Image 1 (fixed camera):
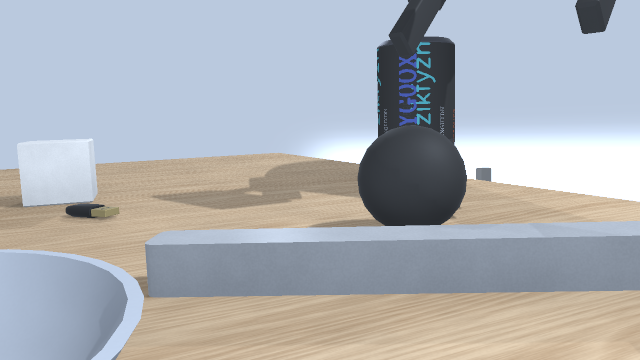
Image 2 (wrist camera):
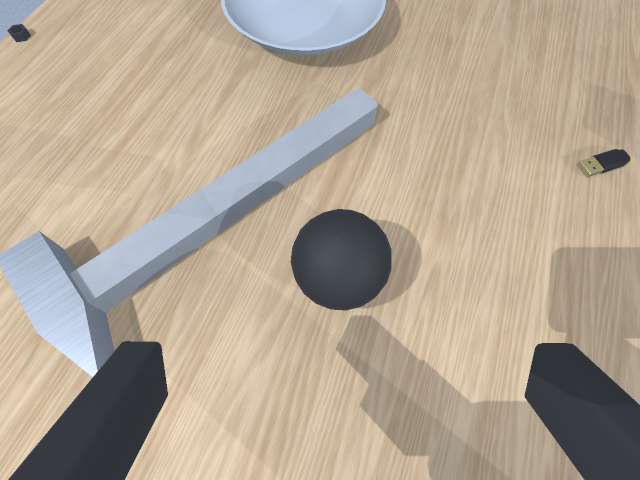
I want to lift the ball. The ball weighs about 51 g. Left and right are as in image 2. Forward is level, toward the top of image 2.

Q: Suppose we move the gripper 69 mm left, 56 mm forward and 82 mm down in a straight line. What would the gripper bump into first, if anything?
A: The ball
